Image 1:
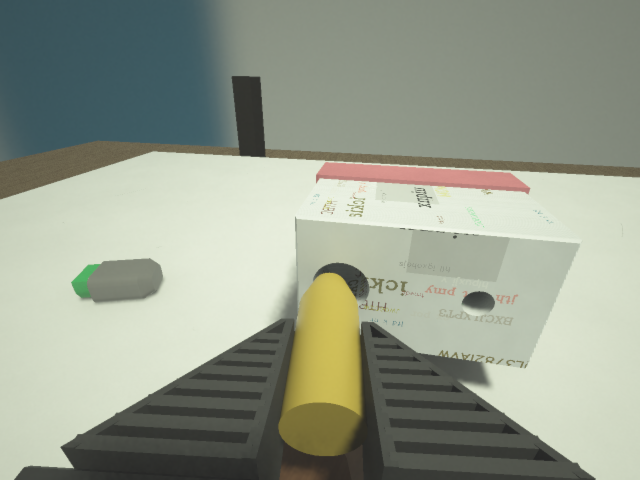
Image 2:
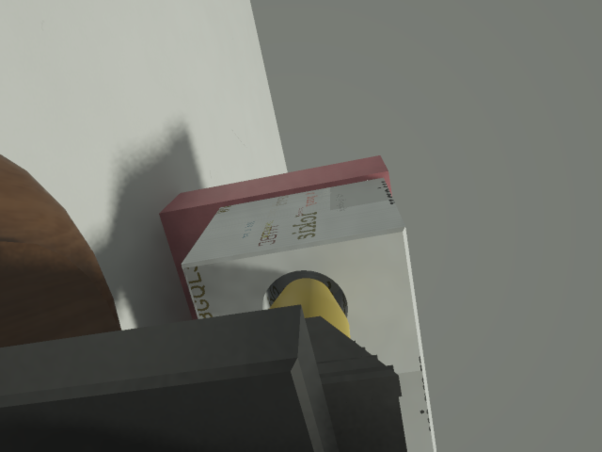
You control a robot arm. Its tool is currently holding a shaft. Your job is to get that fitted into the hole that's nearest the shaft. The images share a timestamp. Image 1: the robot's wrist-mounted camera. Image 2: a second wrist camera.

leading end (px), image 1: (329, 286)
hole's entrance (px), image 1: (340, 287)
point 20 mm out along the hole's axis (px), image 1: (332, 324)
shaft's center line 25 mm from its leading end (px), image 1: (327, 337)
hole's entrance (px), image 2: (305, 309)
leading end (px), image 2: (306, 299)
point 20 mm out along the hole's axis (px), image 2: (300, 357)
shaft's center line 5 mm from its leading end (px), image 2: (306, 312)
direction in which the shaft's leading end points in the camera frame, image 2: [0.05, -0.47, 0.88]
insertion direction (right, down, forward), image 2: [0.06, -0.34, 0.94]
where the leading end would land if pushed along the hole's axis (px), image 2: (307, 295)
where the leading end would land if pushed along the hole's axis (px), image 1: (330, 283)
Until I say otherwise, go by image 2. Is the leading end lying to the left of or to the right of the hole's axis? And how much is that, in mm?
0.2 mm right
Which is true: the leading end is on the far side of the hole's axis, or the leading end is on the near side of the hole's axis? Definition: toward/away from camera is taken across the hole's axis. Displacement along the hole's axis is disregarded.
near side
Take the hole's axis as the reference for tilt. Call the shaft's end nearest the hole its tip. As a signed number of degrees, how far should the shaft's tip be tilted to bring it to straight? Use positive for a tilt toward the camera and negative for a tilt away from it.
-8°
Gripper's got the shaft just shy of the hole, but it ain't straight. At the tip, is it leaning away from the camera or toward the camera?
Toward
